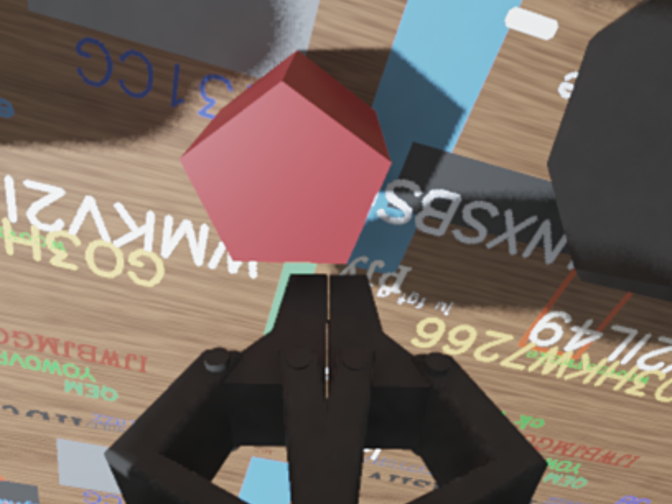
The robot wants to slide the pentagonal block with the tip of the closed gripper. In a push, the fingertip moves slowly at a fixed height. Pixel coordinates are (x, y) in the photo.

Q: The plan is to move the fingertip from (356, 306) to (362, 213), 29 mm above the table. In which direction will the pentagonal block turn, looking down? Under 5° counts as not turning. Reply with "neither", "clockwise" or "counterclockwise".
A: counterclockwise
